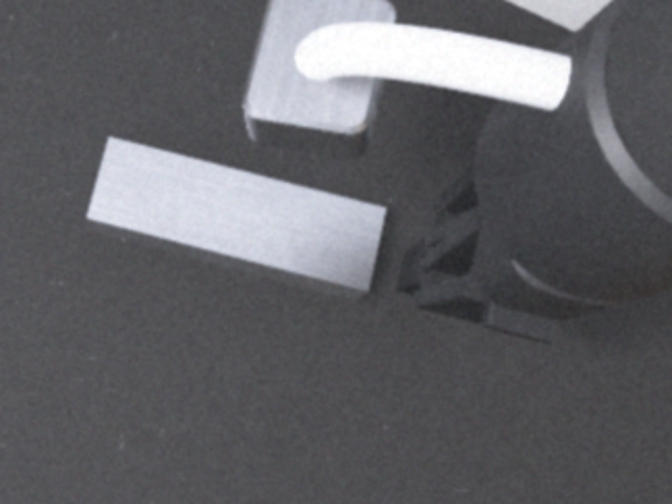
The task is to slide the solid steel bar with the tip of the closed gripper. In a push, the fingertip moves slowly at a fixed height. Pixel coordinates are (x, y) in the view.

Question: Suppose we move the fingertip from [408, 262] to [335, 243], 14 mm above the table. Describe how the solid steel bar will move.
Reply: It slides along with almost no turn.
